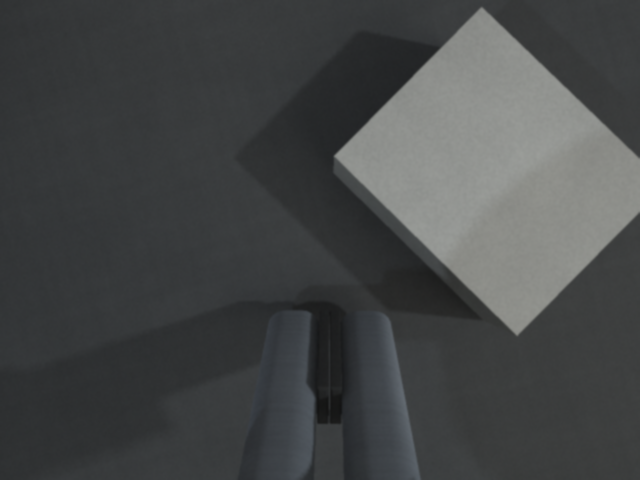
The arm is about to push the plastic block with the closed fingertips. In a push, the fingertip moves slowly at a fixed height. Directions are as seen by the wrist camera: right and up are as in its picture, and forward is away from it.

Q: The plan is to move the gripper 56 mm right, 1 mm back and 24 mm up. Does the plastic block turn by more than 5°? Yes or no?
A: Yes

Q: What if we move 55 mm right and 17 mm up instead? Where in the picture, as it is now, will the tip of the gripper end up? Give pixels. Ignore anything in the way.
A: (553, 258)
